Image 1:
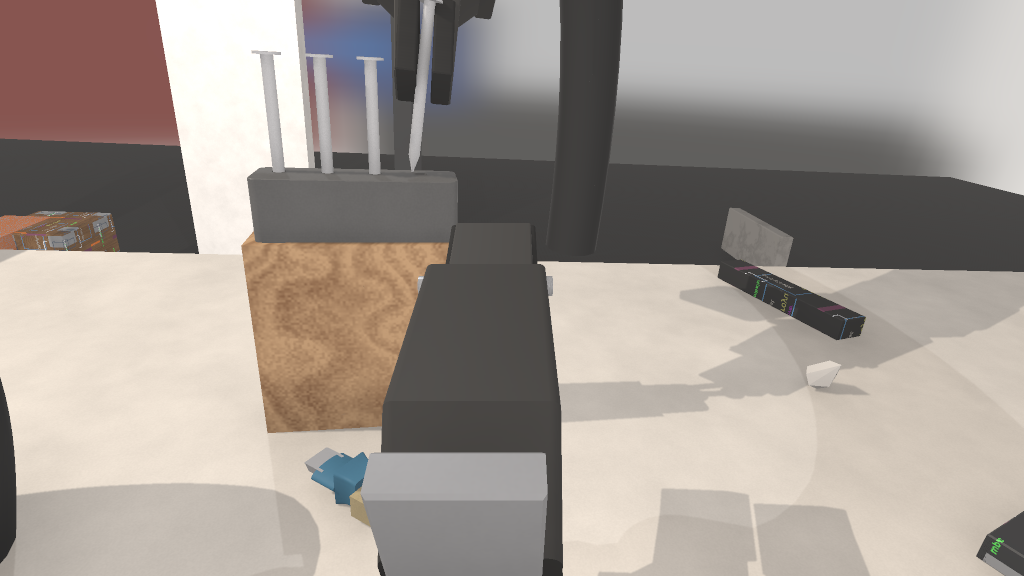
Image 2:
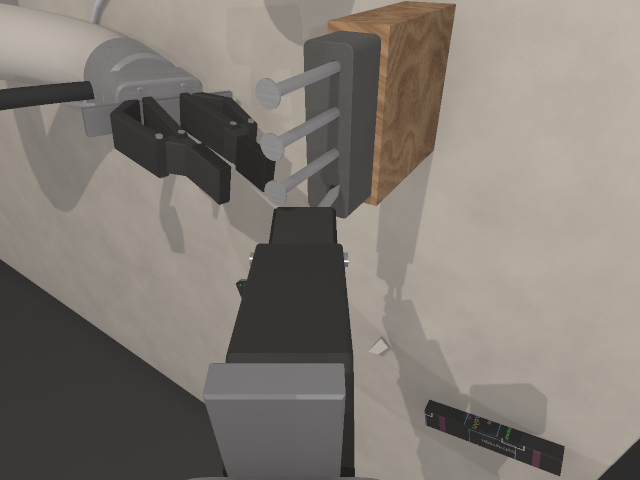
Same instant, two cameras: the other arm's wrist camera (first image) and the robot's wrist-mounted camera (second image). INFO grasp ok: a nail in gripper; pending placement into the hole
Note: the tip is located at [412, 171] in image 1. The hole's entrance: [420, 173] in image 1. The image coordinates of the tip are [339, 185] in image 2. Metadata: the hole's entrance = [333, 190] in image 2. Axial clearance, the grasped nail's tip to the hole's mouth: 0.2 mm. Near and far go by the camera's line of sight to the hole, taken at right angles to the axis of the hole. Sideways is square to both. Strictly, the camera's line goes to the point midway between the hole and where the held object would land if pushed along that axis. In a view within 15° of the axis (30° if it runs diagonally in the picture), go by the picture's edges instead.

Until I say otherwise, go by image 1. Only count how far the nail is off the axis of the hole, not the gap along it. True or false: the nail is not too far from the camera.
False
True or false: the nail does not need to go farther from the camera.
True
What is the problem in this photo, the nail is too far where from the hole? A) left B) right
A
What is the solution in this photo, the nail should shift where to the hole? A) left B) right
B
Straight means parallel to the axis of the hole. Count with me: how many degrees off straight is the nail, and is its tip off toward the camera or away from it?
8 degrees, toward the camera.
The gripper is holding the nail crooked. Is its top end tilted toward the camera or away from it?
away
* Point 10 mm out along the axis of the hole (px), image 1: [420, 150]
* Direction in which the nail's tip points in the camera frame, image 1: [-0.15, 0.96, 0.24]
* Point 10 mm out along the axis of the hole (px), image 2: [323, 198]
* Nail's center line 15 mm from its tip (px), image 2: [326, 202]
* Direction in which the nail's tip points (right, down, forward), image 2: [0.41, -0.62, 0.67]
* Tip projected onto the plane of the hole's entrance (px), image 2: [339, 185]
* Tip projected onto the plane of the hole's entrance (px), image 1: [412, 172]
